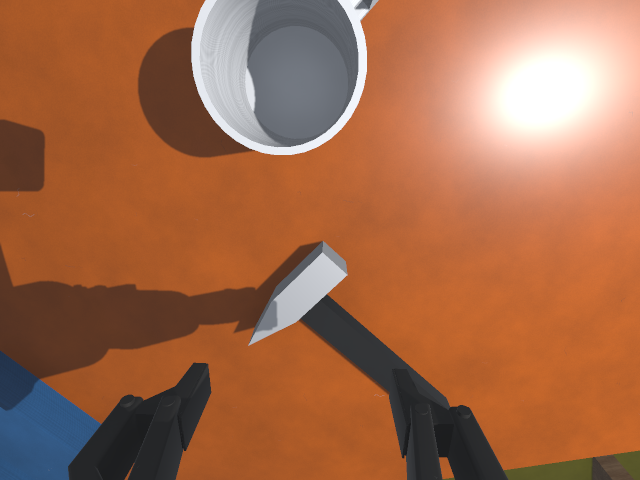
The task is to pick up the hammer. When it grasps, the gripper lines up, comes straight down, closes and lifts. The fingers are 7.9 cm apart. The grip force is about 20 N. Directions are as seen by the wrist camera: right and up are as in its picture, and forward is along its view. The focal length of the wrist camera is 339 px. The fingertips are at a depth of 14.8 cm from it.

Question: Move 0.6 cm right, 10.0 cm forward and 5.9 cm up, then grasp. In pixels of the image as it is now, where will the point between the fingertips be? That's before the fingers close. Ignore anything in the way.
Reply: (316, 244)

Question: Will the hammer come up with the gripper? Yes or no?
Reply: No

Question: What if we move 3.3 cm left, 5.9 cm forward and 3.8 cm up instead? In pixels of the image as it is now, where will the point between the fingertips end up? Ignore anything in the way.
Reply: (251, 278)

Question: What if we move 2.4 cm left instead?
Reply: (244, 380)
